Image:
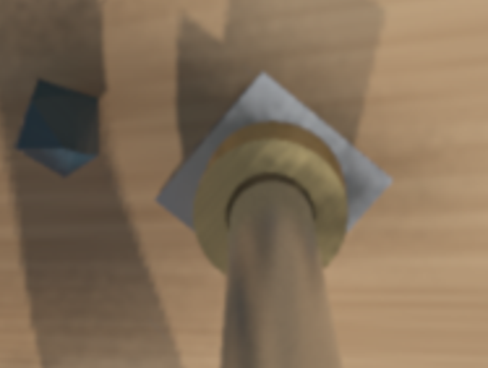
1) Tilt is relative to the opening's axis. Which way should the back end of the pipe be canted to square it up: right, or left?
It should be canted left.

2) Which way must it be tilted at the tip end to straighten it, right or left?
right
